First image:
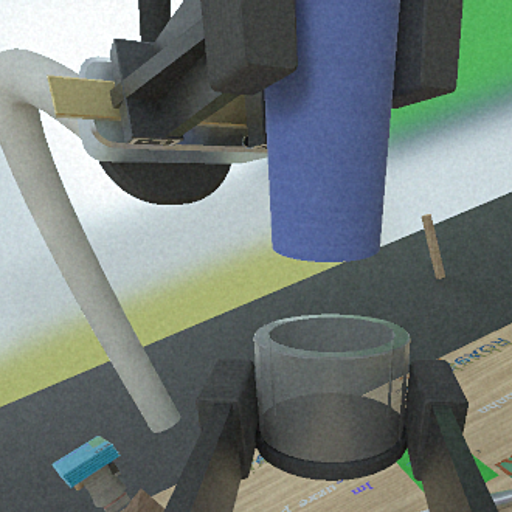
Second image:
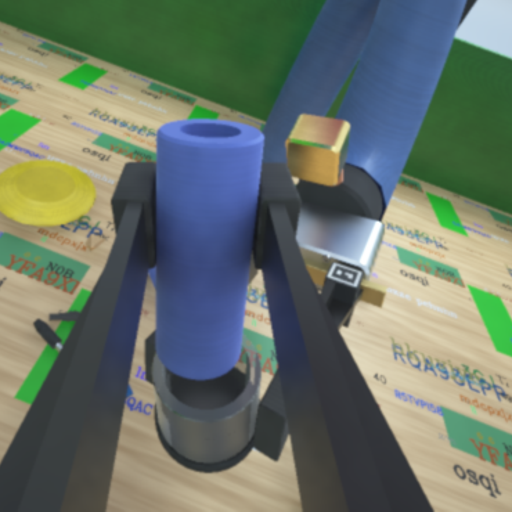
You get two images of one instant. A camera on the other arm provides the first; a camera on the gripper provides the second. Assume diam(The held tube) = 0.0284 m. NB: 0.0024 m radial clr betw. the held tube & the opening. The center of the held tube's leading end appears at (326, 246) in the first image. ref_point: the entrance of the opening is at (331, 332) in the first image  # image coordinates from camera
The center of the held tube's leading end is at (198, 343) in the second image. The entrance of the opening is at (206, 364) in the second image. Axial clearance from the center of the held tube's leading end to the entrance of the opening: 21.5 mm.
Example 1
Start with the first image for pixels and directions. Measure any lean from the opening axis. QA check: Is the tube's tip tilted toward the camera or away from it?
The tip is tilted 9.9° away from the camera.
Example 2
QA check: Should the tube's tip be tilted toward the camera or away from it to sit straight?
The tip should be tilted 9.9° toward the camera.
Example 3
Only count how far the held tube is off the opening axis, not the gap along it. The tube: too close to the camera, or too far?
Too far
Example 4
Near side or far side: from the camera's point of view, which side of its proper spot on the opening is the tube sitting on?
Far side
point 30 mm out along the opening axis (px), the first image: (332, 212)
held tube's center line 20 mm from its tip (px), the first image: (327, 162)
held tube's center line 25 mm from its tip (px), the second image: (201, 280)
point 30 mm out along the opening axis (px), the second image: (204, 309)
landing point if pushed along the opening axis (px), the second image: (200, 382)
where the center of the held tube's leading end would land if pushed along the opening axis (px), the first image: (326, 325)
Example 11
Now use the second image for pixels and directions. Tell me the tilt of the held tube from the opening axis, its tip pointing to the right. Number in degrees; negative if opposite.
-4.6
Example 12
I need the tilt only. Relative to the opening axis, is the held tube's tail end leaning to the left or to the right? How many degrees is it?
4.6 degrees right
